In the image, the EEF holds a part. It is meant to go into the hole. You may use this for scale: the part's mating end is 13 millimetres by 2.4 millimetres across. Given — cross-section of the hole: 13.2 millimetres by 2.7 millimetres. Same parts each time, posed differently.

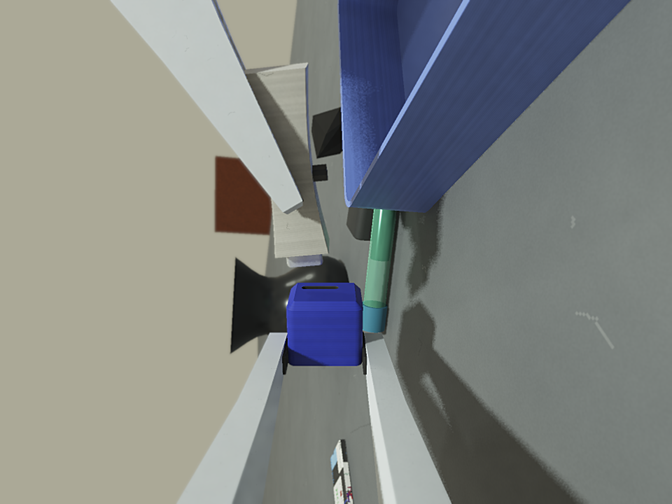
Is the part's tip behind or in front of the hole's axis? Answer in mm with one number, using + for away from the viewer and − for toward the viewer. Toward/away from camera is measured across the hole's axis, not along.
-0.5

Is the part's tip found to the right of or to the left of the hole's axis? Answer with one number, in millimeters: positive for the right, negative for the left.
-5.2

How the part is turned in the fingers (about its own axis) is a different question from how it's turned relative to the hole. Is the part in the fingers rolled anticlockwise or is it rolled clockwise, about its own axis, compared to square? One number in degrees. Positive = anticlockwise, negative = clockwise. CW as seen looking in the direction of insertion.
-8

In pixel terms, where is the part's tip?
(305, 264)

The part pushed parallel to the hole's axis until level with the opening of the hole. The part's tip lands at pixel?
(305, 288)

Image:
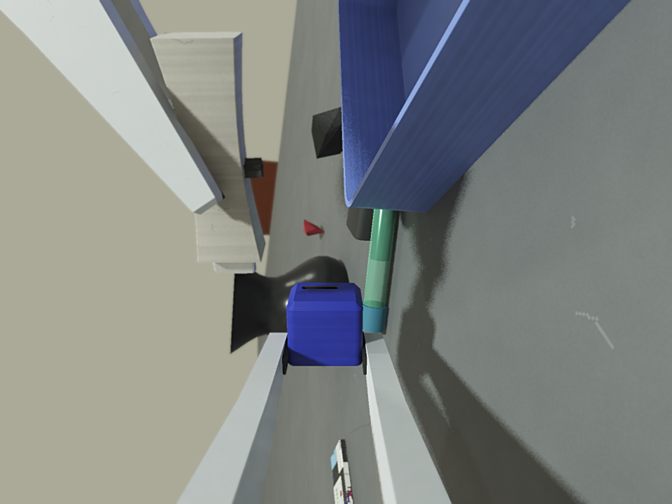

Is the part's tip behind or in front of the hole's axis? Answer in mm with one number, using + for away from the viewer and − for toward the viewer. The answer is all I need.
-19.4

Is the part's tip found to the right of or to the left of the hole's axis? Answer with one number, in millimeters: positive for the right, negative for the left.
-27.9

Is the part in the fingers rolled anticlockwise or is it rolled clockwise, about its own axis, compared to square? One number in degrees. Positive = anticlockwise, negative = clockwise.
0

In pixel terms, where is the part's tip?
(235, 271)

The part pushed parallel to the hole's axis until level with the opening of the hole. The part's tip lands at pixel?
(238, 313)

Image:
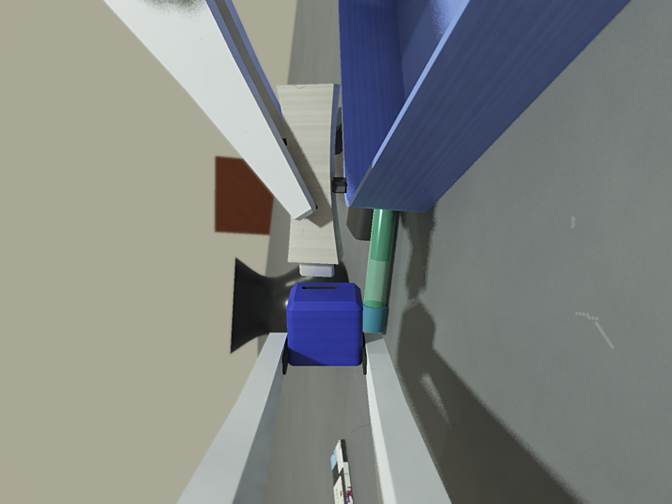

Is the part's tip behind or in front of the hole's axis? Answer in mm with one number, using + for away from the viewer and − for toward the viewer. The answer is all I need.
2.9

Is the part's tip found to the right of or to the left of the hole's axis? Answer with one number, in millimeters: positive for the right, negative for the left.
-1.0

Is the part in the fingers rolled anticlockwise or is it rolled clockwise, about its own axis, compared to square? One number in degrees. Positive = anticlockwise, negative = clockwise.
-2

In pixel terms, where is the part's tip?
(317, 275)

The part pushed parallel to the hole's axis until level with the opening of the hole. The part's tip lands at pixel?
(317, 284)

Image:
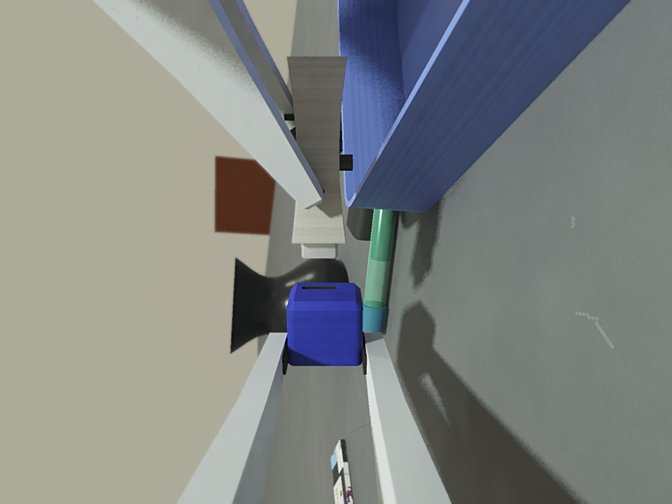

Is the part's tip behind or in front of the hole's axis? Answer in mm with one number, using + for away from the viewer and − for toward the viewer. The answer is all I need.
0.0

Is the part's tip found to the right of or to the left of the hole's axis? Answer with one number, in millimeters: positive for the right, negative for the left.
0.0

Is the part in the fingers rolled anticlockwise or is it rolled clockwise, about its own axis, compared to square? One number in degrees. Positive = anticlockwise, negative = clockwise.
2

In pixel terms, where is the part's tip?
(319, 257)

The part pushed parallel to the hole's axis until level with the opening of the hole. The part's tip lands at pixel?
(320, 287)

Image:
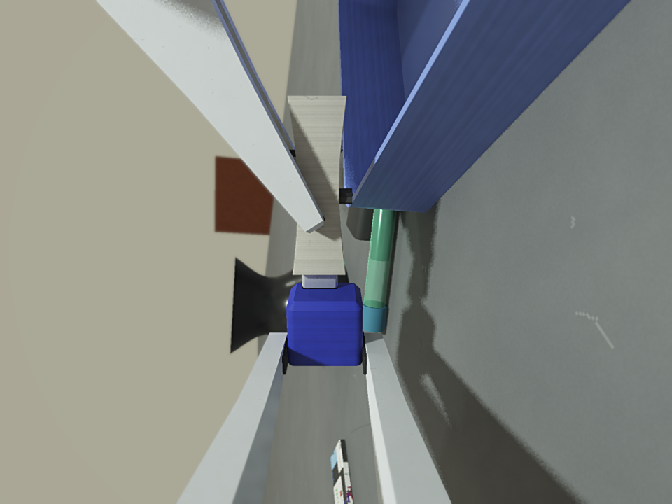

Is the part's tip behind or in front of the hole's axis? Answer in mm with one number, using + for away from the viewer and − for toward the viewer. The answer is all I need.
0.0

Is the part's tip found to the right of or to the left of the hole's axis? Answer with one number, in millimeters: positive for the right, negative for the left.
0.0

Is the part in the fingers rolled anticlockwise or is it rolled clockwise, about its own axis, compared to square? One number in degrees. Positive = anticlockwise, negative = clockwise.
0

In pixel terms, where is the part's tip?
(320, 287)

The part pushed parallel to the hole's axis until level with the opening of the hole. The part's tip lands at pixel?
(320, 287)
